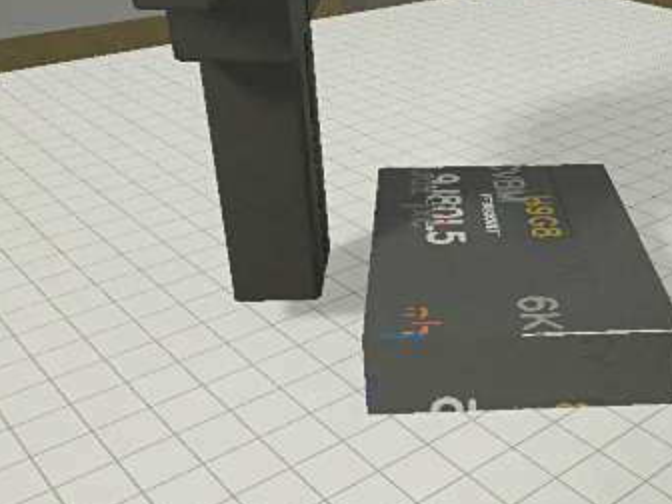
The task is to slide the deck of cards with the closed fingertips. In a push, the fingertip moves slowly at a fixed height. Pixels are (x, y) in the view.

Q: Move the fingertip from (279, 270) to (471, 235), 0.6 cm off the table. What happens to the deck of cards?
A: It slides, and turns clockwise by about 20° (seen from above).
